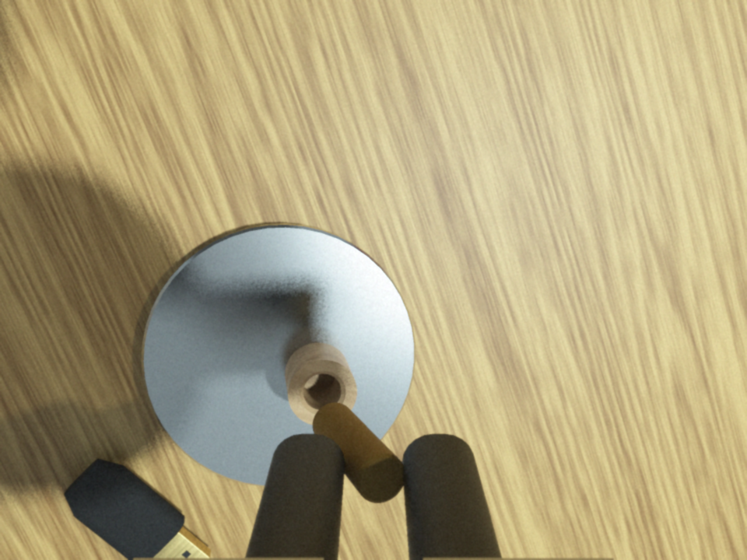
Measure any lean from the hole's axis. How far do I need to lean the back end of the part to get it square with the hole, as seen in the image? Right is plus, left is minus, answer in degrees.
-10°
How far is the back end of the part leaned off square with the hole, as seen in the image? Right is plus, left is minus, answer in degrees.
10°
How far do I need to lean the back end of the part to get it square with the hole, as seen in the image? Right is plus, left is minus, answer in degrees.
-10°
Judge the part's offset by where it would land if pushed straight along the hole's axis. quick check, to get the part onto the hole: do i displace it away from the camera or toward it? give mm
away from the camera, 3.2 mm
